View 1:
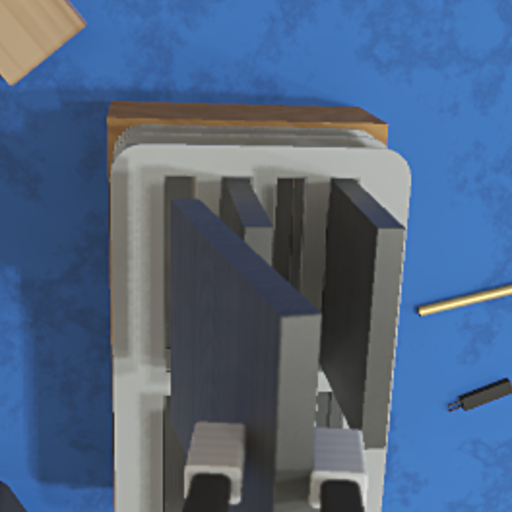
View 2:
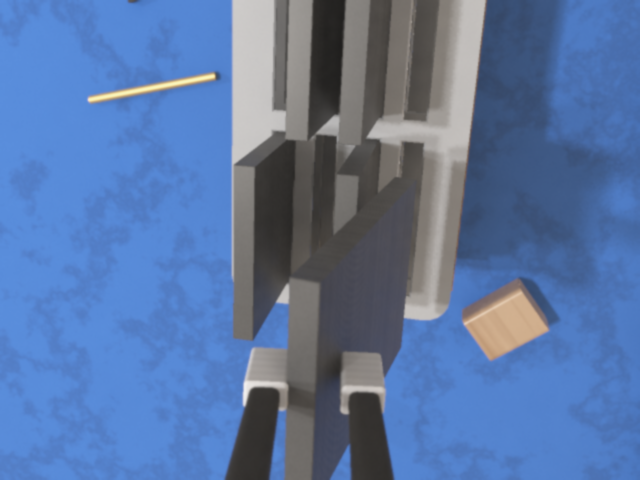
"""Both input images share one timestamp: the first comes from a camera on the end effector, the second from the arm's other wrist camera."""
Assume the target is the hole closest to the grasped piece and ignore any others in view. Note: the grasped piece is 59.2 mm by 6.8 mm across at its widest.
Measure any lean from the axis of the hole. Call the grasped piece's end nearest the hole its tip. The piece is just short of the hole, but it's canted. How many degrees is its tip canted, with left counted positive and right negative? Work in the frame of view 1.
+10°

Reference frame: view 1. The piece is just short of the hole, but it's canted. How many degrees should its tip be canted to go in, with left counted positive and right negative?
-10°

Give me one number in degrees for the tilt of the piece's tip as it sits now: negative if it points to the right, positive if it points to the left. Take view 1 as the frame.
+10°

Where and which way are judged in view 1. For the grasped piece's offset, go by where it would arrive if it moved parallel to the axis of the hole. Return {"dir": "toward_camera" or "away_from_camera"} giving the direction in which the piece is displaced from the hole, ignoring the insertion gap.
{"dir": "toward_camera"}

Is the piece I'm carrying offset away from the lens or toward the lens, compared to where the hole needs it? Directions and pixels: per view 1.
It's offset toward the lens.

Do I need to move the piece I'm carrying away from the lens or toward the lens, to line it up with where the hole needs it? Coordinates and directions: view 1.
I need to move it away from the lens.
